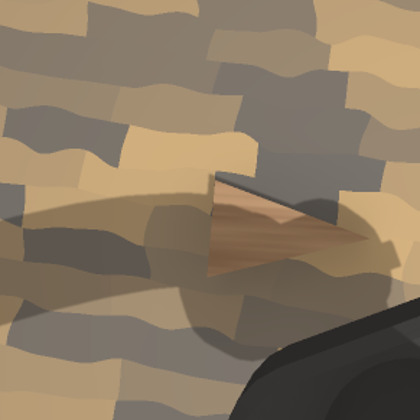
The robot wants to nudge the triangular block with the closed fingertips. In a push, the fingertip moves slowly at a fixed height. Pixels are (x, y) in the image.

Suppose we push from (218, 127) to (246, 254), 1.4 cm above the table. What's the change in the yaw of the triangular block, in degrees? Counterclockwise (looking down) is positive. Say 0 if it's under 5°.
45
